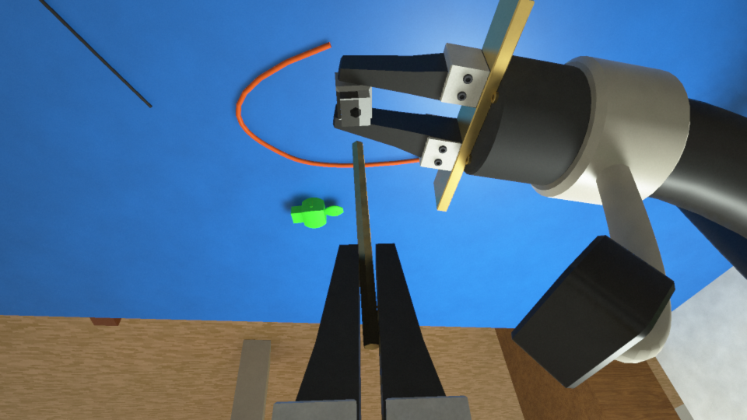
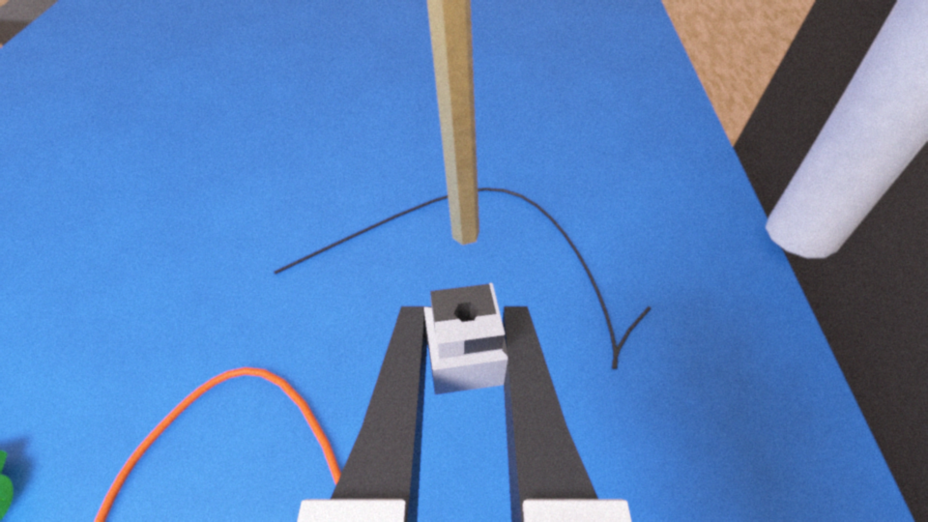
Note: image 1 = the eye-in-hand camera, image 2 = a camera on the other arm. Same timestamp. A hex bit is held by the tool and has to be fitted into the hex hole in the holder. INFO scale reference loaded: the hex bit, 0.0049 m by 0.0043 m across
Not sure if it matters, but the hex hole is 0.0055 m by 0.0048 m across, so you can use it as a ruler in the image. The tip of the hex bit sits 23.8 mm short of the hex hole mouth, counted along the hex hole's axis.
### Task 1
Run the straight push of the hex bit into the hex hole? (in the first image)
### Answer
No. Swing the hex bit's tail end 3.8° towards the camera, pivoting on its tip. Twist it 6.2° clockwise, as seen from its tail end. Shift the hex bit 0.8 mm right. Then guide it straight in.
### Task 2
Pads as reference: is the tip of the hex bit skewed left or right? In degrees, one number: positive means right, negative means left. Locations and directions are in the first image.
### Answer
-2.3
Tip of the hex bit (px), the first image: (357, 144)
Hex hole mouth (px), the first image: (355, 112)
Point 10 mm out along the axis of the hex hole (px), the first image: (357, 124)
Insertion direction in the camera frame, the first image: [-0.10, -0.71, 0.70]
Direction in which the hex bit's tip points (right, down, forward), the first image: [-0.07, -0.76, 0.65]
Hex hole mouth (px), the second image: (466, 312)
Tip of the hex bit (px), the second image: (466, 235)
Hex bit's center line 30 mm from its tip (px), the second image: (454, 76)
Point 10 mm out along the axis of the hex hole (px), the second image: (467, 285)
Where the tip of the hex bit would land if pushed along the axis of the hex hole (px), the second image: (463, 309)
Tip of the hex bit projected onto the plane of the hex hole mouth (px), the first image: (353, 113)
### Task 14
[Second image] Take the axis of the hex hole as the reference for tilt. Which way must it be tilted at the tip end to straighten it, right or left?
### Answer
left
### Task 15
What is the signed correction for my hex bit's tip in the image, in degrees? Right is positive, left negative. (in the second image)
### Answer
-4.1°
